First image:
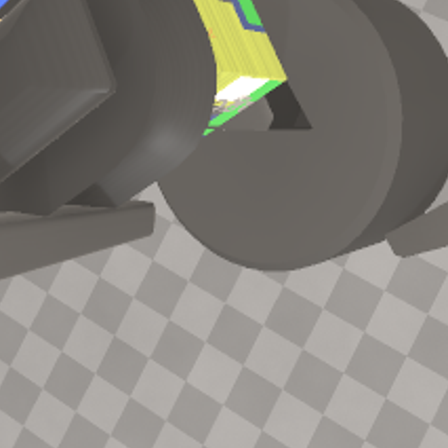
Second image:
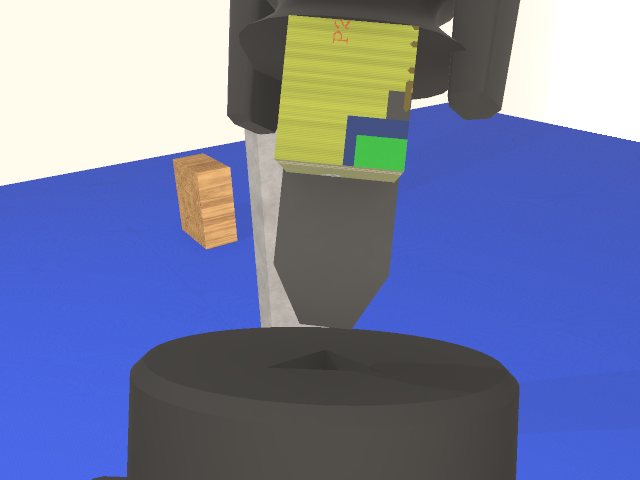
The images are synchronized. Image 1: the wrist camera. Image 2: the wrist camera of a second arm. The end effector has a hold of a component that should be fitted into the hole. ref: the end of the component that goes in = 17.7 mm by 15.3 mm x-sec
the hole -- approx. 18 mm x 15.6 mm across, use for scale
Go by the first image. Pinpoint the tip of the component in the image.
(257, 104)
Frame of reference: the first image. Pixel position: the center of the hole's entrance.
(273, 104)
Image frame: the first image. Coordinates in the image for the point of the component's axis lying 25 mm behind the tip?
(175, 98)
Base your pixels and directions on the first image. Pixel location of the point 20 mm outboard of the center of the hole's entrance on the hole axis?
(216, 105)
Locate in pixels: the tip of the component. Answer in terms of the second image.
(326, 324)
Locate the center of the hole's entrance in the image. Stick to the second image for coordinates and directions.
(325, 362)
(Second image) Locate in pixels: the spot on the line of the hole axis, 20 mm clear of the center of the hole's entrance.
(329, 238)
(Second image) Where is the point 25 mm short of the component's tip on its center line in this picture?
(341, 169)
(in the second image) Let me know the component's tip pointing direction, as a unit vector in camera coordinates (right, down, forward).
[-0.10, 0.99, 0.01]
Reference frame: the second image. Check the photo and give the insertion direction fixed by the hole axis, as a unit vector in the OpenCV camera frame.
[-0.03, 1.00, 0.01]
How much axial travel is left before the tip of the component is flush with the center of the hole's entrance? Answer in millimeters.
6.1 mm
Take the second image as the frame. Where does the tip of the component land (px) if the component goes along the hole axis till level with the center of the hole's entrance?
(324, 362)
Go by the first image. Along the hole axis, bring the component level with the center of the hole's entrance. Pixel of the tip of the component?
(273, 104)
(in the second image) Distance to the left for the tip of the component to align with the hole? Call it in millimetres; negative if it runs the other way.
-0.1
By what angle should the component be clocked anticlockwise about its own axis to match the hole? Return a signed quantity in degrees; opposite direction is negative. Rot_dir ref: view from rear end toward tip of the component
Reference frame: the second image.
2
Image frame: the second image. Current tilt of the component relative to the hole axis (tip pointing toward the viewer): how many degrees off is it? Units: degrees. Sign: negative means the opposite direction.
0
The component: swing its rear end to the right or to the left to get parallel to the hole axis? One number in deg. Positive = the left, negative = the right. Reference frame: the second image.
4
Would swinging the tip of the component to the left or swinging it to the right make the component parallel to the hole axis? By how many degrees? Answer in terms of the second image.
4 degrees right
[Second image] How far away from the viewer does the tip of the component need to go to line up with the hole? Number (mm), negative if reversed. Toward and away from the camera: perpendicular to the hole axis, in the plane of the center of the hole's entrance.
0.0
